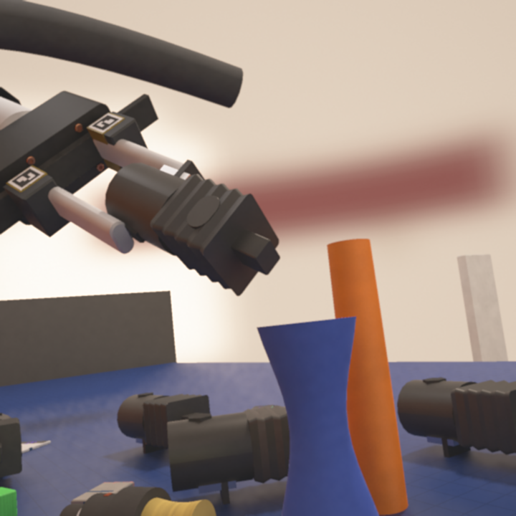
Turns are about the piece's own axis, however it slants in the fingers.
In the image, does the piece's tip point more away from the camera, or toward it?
toward

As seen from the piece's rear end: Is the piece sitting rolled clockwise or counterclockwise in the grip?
clockwise
